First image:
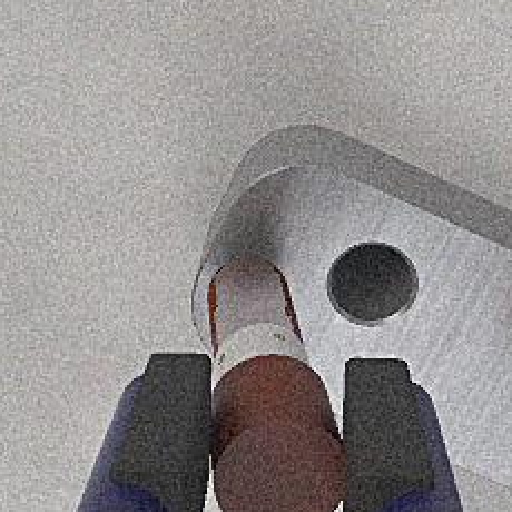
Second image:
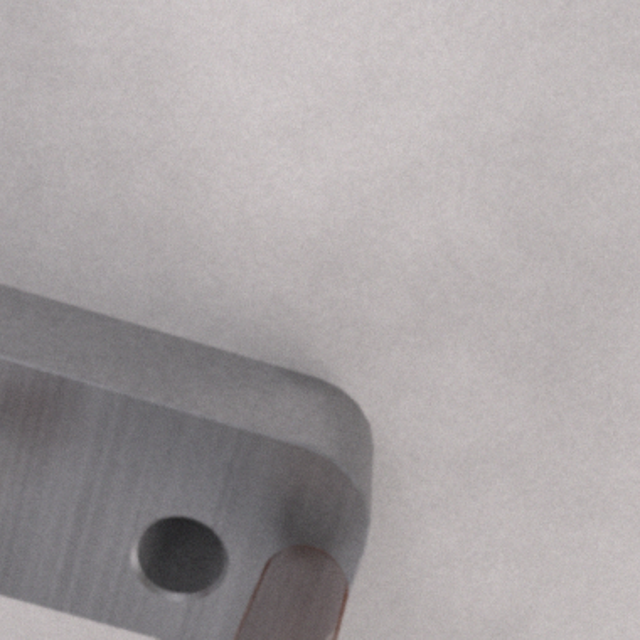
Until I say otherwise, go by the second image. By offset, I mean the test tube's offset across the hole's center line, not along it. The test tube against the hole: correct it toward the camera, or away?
away
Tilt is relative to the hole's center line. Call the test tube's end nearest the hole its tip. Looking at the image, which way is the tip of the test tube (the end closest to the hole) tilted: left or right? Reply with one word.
right
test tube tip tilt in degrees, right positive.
7
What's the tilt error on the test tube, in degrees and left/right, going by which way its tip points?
7° right
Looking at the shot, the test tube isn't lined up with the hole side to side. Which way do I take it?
Left
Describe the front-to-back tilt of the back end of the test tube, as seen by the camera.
Leaning away from the camera
